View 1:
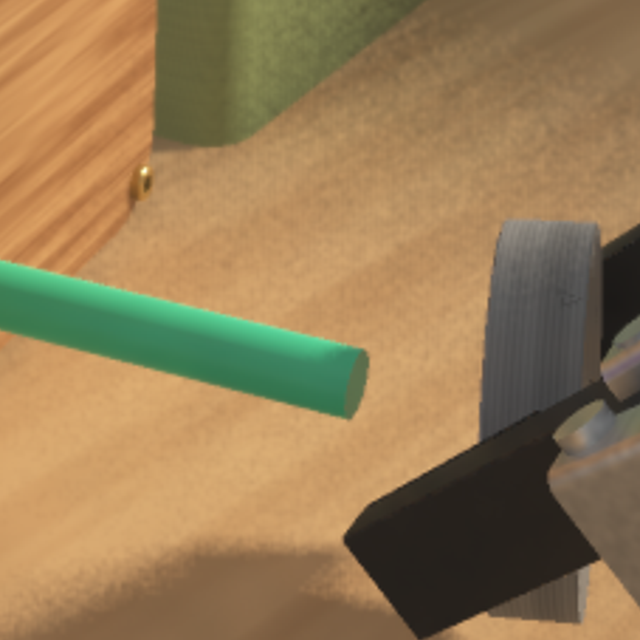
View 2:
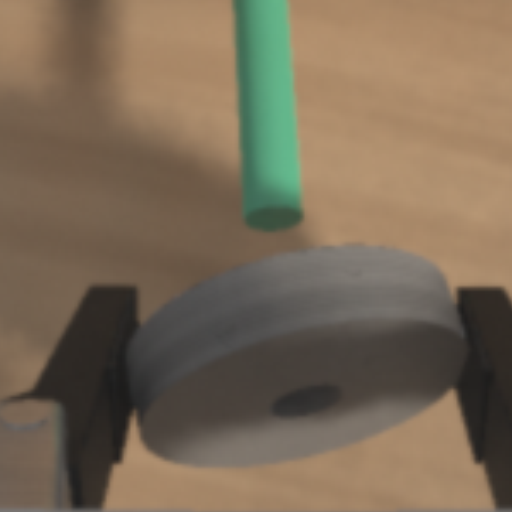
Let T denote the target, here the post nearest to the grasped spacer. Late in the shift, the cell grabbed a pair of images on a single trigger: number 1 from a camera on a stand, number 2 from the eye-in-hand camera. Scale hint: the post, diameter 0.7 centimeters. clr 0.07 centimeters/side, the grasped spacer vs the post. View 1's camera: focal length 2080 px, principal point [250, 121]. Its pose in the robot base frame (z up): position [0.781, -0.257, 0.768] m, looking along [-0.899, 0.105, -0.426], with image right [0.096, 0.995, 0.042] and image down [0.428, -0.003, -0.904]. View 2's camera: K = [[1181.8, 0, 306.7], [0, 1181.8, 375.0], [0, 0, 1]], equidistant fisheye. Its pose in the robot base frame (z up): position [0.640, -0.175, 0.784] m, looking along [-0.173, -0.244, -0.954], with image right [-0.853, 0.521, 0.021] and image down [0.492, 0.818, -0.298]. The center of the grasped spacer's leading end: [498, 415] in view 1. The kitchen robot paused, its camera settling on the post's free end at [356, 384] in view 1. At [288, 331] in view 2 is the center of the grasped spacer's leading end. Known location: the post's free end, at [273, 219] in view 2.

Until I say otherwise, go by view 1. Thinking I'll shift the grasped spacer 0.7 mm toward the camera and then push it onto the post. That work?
Not yet. Swing the grasped spacer's rear end 10.4° down in the image and 5.2° toward the camera, pivoting on its leading end. Then make that move, and slide it straight on.
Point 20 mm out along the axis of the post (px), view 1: [557, 435]
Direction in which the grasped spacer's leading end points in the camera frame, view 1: [-0.98, -0.03, 0.21]
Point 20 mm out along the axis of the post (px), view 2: [283, 383]
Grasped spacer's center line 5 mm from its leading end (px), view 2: [298, 371]
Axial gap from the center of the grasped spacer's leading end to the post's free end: 14.0 mm
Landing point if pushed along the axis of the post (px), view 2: [280, 218]
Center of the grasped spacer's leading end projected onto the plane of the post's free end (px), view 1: [359, 380]
